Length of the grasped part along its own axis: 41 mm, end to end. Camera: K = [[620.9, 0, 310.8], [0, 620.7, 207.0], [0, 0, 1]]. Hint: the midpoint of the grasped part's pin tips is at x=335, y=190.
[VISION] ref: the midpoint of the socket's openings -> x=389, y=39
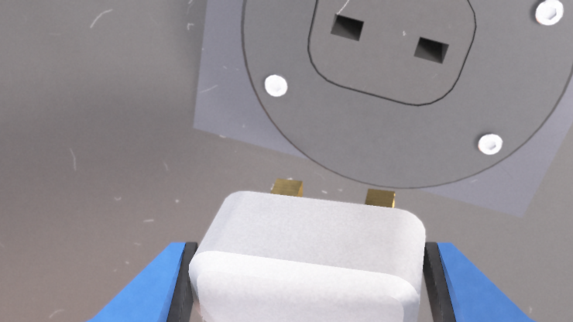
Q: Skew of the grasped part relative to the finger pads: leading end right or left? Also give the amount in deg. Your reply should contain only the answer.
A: 11 degrees right
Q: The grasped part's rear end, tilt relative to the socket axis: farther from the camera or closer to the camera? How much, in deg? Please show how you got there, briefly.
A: Leading end at x=335, y=190
30 mm back along its center line: x=310, y=272
If it were straight, that would be at x=315, y=272
The difference has a component of 1.6 px farther from the camera
At about 3.74 px/mm, that's 1.6 / 3.74 = 0.4 mm
Its rear end leans asin(0.4 / 30) = 1° that way, so its leading end points closer to the camera
Final answer: 1 degree farther
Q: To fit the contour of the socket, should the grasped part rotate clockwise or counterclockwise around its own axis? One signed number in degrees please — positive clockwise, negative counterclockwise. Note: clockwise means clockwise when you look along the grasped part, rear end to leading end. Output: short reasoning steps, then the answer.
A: Across its leading end, its midline runs from x=277, y=184 to x=394, y=197
Matched to the socket, that would run from x=278, y=173 to x=392, y=207
So it's rolled about 12° counterclockwise
Final answer: 12
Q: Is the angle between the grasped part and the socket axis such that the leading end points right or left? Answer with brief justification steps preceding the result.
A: Leading end at x=335, y=190
30 mm back along its center line: x=310, y=272
If it were straight, that would be at x=315, y=272
The difference has a component of 5.2 px left
At about 5.0 px/mm, that's 5.2 / 5.0 = 1.0 mm
Its rear end leans asin(1.0 / 30) = 2° that way, so its leading end points right
Final answer: Right
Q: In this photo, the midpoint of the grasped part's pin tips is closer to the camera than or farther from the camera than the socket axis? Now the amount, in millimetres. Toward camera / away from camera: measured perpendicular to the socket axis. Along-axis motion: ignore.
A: 27.7 mm farther
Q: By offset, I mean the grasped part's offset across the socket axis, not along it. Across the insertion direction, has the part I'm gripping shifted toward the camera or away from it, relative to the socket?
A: It has shifted away from the camera.
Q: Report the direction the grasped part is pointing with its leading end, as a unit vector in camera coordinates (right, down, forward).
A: [0.20, -0.57, 0.80]
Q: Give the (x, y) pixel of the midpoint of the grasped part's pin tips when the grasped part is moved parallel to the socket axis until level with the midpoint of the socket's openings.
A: x=349, y=130
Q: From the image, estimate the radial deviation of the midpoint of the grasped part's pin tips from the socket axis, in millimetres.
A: 28.2
